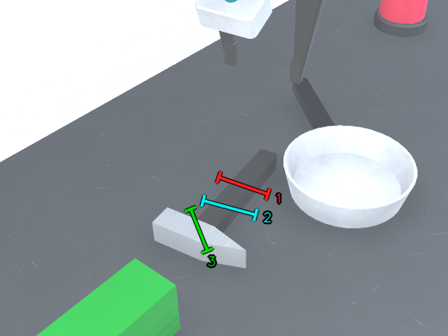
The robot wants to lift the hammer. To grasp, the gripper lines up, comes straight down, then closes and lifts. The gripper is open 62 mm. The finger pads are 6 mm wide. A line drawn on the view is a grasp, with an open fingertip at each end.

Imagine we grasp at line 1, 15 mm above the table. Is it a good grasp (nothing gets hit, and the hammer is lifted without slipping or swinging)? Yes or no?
No
